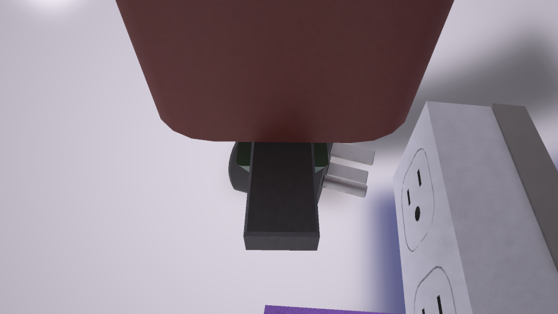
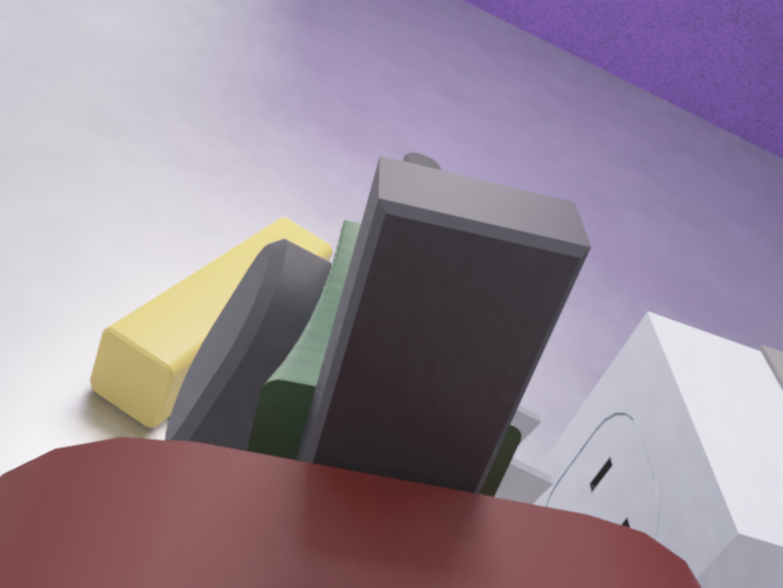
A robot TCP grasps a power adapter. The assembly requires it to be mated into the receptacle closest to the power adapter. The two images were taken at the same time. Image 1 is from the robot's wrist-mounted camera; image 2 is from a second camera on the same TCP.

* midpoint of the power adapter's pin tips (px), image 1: (368, 179)
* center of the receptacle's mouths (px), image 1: (415, 199)
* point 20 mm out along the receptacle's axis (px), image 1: (359, 193)
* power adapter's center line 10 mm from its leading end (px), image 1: (342, 172)
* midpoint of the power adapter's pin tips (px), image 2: (514, 482)
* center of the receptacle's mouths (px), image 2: (592, 524)
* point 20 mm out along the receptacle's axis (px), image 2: (479, 491)
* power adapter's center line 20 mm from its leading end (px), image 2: (402, 430)
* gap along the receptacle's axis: 17.0 mm
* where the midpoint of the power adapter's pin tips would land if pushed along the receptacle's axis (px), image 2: (612, 511)
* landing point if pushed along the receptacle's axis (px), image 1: (415, 184)
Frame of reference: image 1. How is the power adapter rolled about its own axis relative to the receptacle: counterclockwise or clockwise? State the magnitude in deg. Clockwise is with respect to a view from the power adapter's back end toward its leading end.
0.0 degrees
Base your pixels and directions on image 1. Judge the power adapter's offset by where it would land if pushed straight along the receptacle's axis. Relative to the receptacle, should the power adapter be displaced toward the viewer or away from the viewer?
Toward the viewer
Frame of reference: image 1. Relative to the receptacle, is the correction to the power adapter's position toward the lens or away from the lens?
Toward the lens
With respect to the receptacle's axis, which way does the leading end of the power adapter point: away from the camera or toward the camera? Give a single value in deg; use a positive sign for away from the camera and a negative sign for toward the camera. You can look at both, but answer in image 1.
-6.1
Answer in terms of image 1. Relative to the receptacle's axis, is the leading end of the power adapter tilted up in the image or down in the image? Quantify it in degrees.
7.7 degrees down
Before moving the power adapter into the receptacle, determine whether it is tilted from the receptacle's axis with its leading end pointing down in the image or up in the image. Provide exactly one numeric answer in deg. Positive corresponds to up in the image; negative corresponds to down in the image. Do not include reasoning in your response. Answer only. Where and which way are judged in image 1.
-7.7
